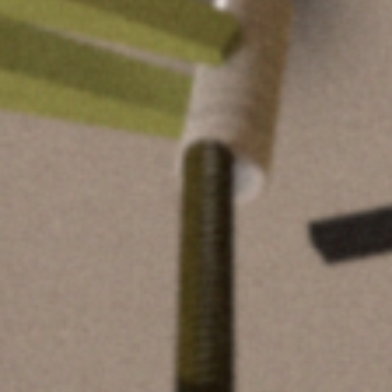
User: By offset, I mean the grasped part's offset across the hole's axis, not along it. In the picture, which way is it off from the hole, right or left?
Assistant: left
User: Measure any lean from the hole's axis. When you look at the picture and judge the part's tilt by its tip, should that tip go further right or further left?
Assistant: The tip should go further right.
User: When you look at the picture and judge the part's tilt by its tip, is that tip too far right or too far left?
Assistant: The tip is too far left.
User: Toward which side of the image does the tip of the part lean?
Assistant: Left
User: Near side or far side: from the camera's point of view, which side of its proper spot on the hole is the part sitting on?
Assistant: Near side
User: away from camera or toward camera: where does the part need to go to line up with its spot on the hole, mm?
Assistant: away from camera, 8 mm
